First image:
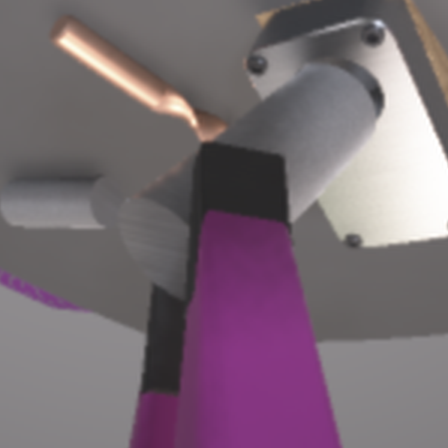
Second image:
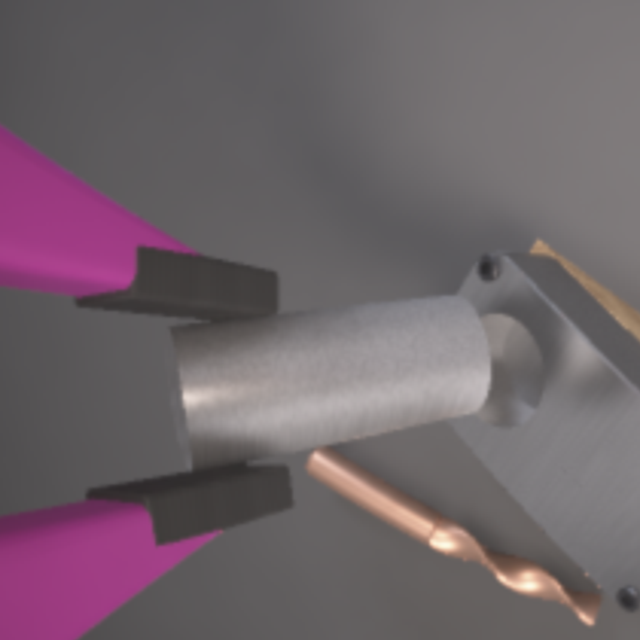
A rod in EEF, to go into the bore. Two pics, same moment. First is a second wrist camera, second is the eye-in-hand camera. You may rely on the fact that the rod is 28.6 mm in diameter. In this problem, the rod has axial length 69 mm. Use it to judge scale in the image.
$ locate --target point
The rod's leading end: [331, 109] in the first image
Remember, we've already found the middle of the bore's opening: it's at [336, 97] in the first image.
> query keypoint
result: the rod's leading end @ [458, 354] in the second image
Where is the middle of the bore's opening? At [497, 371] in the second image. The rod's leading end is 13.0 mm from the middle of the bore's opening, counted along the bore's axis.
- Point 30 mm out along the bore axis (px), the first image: [313, 164]
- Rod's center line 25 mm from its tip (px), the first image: [281, 154]
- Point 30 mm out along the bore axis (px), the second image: [417, 389]
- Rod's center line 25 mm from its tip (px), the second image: [365, 369]
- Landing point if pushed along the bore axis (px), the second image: [491, 348]
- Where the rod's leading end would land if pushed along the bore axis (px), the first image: [340, 82]

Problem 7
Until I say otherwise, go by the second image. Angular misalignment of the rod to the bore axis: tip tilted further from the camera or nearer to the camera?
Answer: Nearer

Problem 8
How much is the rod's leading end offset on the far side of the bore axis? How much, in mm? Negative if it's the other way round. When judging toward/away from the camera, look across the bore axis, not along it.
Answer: 0.5

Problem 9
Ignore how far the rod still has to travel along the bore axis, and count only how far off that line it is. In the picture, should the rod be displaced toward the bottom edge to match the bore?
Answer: Yes

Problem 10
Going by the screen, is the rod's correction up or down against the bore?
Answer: The correction is down on the screen.
